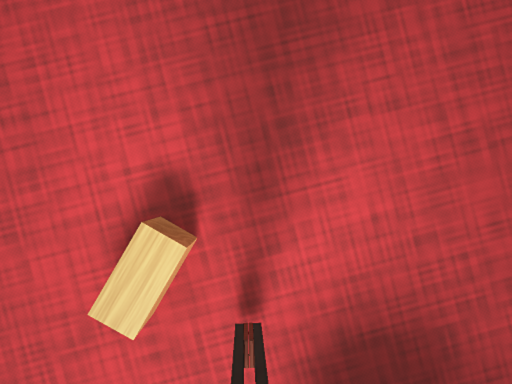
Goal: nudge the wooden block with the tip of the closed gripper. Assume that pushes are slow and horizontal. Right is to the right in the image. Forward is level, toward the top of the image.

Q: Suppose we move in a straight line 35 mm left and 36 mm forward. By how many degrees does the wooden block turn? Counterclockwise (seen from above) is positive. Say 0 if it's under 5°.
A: 29

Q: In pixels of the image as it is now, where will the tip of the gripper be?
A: [171, 256]

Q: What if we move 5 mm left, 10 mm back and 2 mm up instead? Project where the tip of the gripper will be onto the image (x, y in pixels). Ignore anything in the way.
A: [237, 359]
